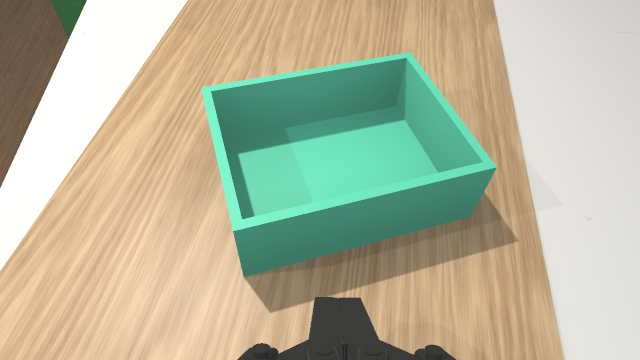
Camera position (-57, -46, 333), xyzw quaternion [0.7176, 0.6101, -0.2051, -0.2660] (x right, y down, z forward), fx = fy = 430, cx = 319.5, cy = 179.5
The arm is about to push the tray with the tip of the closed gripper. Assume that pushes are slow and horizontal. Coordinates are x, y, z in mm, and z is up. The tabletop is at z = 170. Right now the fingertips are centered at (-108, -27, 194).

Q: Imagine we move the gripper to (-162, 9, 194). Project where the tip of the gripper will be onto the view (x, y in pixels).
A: (396, 182)

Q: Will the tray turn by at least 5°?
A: Yes.

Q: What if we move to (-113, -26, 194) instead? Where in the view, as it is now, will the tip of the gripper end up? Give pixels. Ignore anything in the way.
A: (337, 306)

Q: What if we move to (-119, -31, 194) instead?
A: (318, 291)

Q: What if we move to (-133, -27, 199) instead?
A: (324, 247)
